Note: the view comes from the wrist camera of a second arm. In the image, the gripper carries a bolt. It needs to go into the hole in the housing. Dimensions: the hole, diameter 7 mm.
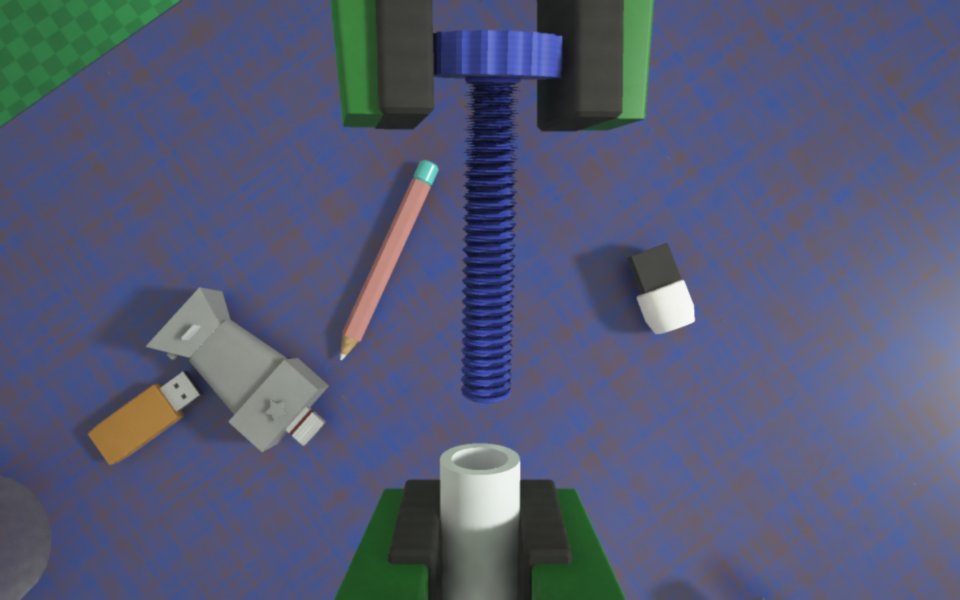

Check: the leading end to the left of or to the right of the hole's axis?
right
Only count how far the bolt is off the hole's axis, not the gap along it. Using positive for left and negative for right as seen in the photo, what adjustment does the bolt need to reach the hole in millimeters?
+0.7 mm
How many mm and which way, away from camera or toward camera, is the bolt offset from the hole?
3.0 mm toward the camera.
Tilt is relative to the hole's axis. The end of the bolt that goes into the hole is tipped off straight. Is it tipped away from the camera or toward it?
away
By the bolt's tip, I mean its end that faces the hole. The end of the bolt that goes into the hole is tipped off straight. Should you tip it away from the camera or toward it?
toward
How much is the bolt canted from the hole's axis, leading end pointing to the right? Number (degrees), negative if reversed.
-1
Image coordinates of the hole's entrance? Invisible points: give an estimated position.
(479, 458)
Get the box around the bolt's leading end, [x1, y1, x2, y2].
[461, 384, 510, 404]
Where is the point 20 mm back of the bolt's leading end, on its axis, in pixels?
(489, 224)
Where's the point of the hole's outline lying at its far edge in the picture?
(480, 447)
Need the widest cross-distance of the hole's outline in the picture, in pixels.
56
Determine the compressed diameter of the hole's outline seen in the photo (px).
22
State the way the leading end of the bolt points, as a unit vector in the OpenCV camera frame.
[-0.02, 0.96, 0.26]
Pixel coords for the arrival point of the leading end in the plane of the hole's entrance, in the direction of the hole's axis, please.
(485, 468)
